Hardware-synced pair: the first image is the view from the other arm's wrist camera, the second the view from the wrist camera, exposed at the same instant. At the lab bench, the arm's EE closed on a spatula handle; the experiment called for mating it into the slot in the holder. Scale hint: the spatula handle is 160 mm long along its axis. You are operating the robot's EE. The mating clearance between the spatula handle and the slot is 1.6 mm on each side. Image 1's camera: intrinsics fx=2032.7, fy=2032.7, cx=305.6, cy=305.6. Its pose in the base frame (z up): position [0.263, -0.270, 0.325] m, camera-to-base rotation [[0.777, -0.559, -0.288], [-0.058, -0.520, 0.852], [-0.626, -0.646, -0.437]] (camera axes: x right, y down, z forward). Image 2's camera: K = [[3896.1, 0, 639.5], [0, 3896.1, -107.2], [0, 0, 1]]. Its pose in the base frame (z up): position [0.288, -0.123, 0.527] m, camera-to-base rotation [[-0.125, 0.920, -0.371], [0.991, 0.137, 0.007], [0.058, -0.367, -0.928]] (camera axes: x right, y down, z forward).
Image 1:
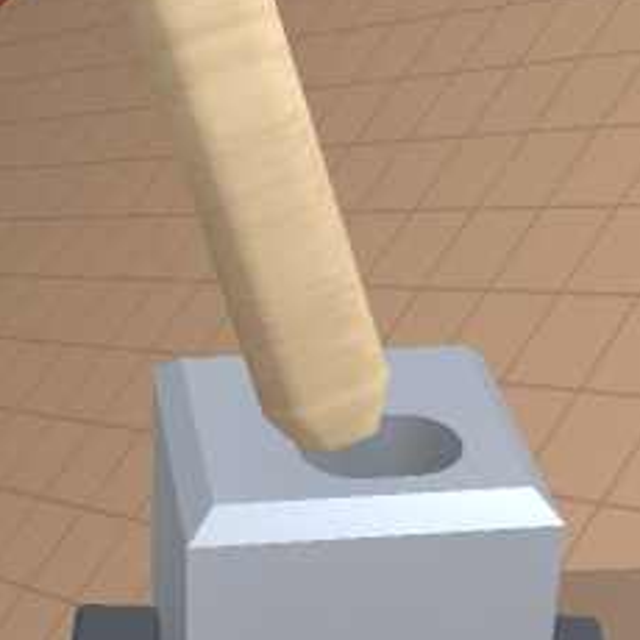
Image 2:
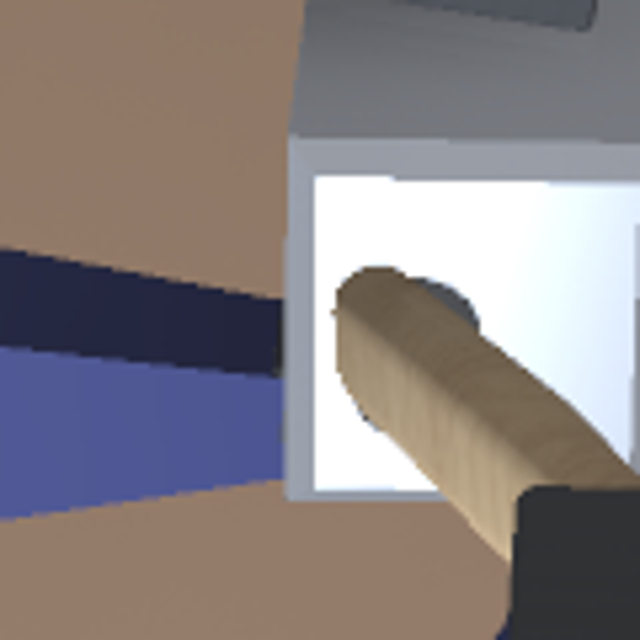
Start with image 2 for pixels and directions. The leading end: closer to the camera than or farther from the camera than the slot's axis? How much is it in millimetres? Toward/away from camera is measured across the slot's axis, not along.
3.9 mm closer

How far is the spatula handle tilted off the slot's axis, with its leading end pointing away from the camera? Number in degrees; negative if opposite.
18

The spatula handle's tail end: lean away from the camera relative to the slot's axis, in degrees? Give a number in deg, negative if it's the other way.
-18

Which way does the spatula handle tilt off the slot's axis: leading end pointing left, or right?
left

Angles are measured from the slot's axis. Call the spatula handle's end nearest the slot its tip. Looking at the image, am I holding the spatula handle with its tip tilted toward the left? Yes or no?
Yes
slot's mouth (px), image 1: (380, 445)
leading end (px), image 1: (340, 438)
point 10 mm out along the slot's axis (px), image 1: (386, 339)
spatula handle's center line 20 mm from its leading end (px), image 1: (267, 208)
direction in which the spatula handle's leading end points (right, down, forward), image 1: [0.29, 0.91, 0.30]
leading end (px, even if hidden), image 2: (370, 328)
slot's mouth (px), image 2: (415, 360)
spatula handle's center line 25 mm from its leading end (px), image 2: (430, 383)
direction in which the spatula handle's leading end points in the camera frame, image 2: [-0.23, -0.04, 0.97]
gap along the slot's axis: 3.0 mm
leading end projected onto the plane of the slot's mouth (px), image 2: (371, 310)
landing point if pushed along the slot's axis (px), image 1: (338, 469)
